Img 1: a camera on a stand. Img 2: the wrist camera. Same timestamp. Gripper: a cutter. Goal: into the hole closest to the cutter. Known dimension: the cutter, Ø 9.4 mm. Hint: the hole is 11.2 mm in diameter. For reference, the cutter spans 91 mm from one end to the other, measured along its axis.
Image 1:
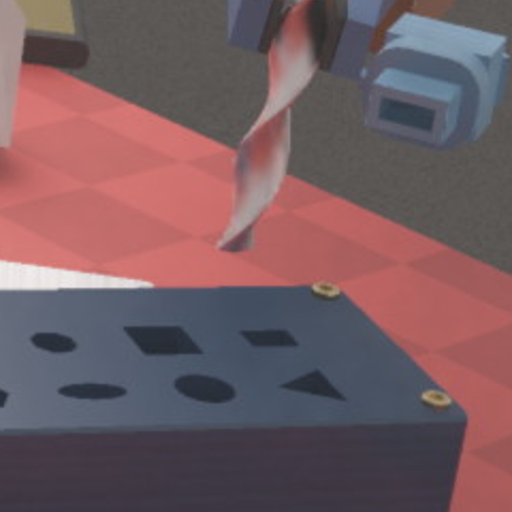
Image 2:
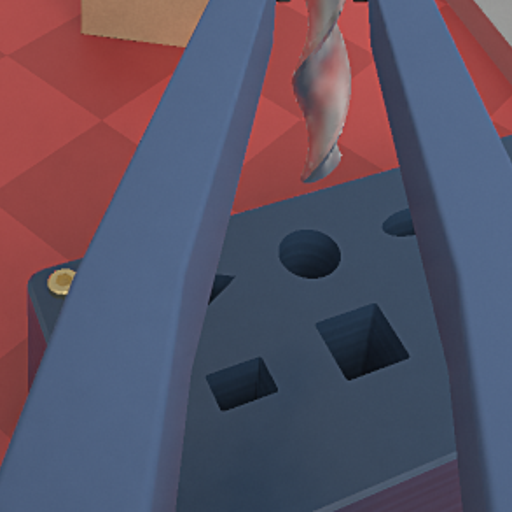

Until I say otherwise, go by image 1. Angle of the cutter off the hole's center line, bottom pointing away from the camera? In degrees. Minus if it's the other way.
2
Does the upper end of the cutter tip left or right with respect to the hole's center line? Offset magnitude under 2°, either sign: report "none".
Right
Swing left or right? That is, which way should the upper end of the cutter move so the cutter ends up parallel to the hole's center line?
Left
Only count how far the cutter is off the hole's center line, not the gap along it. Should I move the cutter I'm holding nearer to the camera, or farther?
I should move it nearer.
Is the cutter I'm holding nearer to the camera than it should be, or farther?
It's farther than it should be.
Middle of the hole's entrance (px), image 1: [204, 388]
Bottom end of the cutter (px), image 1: [235, 245]
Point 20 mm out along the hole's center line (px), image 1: [222, 286]
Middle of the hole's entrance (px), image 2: [309, 253]
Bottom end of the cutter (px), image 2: [320, 167]
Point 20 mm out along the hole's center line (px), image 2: [322, 170]
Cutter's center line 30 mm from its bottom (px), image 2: [321, 13]
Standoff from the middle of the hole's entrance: 25.9 mm
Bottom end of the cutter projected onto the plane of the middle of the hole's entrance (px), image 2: [303, 277]
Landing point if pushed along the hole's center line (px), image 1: [212, 377]
